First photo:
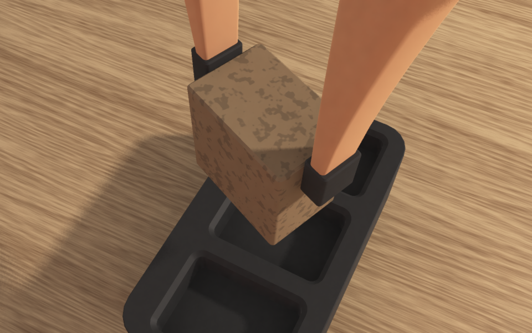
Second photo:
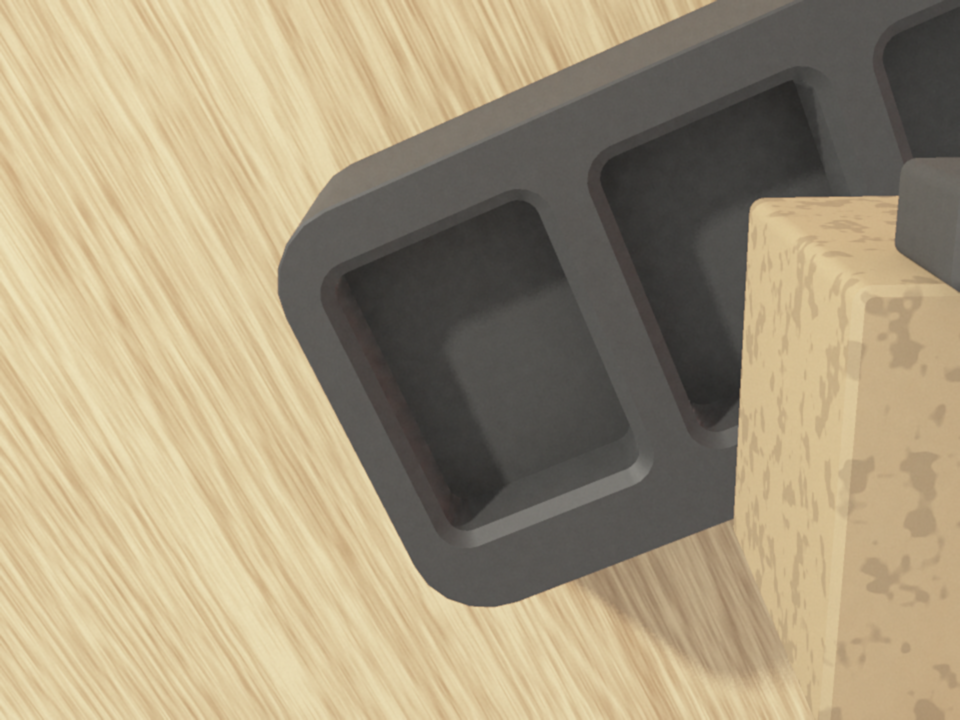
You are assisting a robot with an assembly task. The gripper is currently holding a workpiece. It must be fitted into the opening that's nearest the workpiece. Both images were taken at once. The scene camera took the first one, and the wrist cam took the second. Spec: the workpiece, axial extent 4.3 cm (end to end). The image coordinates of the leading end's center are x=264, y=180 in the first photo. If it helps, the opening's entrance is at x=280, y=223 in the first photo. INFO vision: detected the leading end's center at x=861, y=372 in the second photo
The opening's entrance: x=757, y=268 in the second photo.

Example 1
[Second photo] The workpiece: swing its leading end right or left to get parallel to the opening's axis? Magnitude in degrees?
1° left

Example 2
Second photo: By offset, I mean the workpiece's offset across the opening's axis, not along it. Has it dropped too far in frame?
Yes

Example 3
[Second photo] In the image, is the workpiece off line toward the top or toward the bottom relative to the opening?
Toward the bottom

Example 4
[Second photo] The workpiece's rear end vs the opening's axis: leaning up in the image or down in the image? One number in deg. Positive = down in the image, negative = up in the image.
-2

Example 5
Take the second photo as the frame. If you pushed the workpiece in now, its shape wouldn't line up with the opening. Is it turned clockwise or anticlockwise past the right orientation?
It's turned clockwise past it.

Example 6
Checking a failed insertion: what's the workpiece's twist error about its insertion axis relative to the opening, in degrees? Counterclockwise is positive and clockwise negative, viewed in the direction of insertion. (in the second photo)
-23°
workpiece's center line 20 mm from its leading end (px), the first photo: x=266, y=149
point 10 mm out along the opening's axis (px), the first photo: x=281, y=211
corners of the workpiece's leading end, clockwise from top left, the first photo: x=198, y=162, x=256, y=124, x=331, y=199, x=272, y=244
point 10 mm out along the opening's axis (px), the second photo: x=773, y=286
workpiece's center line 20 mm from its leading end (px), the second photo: x=917, y=433
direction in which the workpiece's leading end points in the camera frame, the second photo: [0.02, -0.30, 0.95]
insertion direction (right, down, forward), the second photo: [0.00, -0.33, 0.94]
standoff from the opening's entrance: 34 mm
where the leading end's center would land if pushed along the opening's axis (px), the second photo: x=790, y=295
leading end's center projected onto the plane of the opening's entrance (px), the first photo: x=264, y=223

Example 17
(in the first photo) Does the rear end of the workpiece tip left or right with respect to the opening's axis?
right
